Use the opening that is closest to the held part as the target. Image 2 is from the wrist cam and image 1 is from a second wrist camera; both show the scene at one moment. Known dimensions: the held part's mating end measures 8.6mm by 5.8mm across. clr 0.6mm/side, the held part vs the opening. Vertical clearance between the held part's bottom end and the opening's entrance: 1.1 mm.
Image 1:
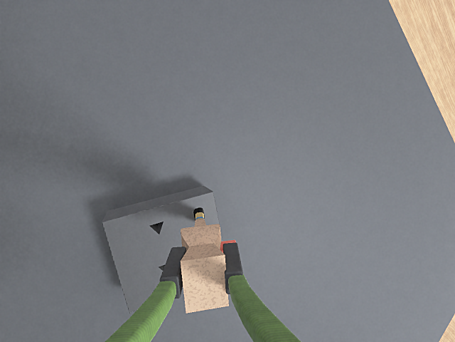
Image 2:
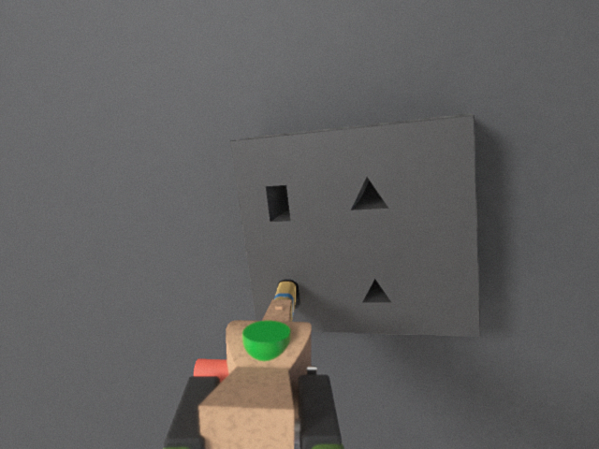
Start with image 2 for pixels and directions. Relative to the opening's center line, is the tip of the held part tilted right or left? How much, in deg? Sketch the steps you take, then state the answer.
Tip at (287, 291)
50 mm back along its center line: (267, 375)
If it were straight, that would be at (222, 369)
The difference has a component of 44.1 px right
At about 4.05 px/mm, that's 44.1 / 4.05 = 10.9 mm
Its rear end leans asin(10.9 / 50) = 13° that way, so its tip points left
Final answer: left, 13°

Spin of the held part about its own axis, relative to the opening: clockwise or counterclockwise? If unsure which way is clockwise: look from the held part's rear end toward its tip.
clockwise

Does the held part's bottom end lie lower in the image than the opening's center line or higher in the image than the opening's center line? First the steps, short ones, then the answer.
Tip at (287, 291), opening at (289, 294)
Gap along the axis ≈ 1.1 mm
Pushed straight in, it lands at (288, 289)
Its miss has a component of 4.3 px up in the image
Scale that way ≈ 2.77 px/mm
Offset = 4.3 / 2.77 = 1.6 mm
Final answer: higher
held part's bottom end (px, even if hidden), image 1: (199, 217)
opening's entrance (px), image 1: (198, 214)
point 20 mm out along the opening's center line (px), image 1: (206, 223)
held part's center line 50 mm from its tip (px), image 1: (202, 250)
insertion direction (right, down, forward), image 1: [-0.35, -0.11, 0.93]
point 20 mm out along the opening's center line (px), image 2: (268, 319)
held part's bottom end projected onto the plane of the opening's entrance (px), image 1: (199, 216)

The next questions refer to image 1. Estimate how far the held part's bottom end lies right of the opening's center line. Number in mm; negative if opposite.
0.3

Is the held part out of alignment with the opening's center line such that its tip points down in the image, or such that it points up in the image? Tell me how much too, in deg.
up, 1°

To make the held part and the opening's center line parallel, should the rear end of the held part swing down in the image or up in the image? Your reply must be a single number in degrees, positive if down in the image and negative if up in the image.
-1
